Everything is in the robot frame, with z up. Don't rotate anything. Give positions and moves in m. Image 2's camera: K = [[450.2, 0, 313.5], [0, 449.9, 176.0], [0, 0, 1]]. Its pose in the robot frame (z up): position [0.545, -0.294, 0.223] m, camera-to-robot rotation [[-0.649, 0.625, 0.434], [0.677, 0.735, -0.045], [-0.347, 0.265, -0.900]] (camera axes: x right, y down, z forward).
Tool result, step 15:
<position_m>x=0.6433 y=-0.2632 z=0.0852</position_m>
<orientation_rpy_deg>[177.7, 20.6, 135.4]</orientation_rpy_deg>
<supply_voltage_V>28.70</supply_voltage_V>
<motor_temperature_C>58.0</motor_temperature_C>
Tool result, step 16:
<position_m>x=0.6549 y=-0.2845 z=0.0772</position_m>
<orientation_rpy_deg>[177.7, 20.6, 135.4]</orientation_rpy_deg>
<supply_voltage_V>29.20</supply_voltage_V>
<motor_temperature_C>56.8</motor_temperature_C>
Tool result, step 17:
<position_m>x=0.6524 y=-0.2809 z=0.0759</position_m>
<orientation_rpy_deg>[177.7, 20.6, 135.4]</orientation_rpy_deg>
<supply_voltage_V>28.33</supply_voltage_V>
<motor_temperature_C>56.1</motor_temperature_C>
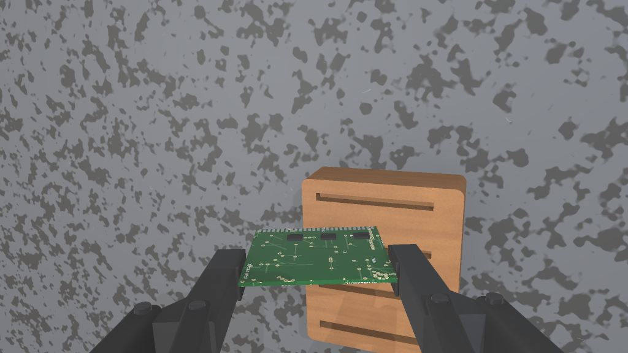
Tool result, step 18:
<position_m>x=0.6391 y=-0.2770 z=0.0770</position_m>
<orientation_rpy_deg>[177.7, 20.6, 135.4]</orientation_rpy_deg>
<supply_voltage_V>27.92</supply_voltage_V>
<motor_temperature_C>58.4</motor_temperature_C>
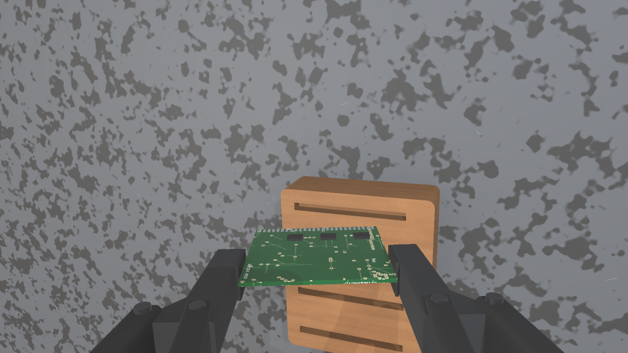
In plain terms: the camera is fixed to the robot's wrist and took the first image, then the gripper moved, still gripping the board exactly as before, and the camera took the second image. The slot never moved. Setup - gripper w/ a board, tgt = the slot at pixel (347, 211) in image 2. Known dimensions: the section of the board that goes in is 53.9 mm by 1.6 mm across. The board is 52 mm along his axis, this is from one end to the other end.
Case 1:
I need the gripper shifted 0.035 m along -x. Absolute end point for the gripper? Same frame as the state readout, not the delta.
x=0.6041 y=-0.2770 z=0.0770
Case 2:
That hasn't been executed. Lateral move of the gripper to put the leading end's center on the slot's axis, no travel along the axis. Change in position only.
x=-0.0071 y=0.0046 z=0.0000
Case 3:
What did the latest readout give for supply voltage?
27.92 V
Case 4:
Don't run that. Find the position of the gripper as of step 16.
x=0.6549 y=-0.2845 z=0.0772
